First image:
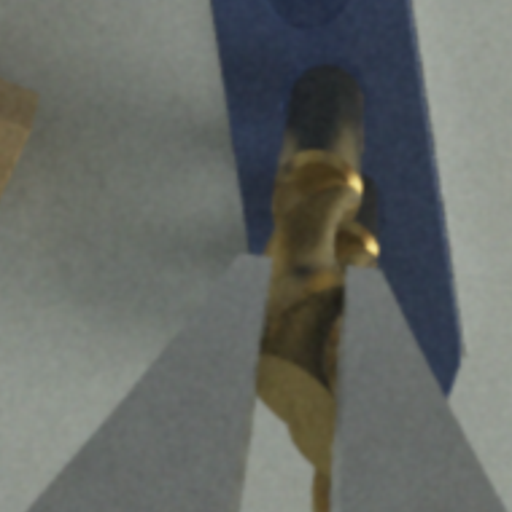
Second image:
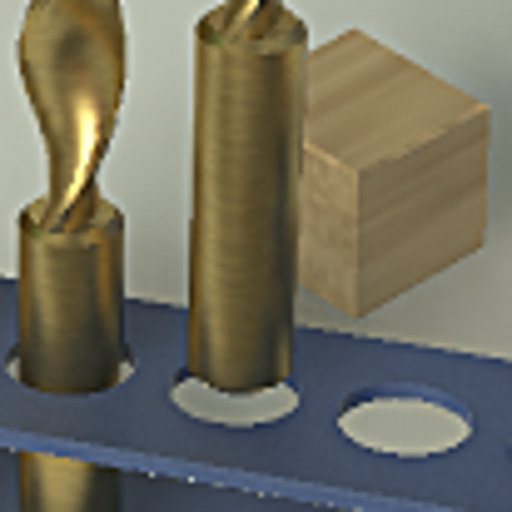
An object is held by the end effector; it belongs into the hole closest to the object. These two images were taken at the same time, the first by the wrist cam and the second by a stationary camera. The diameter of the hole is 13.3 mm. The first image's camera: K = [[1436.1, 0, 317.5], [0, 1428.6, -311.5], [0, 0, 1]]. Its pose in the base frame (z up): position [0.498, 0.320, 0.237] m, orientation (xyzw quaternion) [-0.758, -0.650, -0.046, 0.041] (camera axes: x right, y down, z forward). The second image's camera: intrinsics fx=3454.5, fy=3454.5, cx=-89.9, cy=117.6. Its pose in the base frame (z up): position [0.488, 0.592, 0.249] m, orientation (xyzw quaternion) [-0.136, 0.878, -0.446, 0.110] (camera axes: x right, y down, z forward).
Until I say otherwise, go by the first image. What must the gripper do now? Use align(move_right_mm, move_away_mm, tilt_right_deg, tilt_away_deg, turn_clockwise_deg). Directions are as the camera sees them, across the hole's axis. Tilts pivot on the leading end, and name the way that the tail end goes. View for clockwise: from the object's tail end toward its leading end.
align(-0.4, 0.7, 0, 0, 0)
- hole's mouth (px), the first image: (323, 97)
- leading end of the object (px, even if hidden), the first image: (326, 98)
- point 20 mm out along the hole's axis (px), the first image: (319, 143)
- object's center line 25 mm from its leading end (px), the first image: (320, 157)
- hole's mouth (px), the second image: (235, 389)
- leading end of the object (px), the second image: (239, 372)
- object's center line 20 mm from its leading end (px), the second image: (245, 194)
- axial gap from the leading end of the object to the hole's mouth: 2 mm
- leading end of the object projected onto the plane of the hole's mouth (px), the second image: (239, 392)
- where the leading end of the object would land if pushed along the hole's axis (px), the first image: (327, 93)
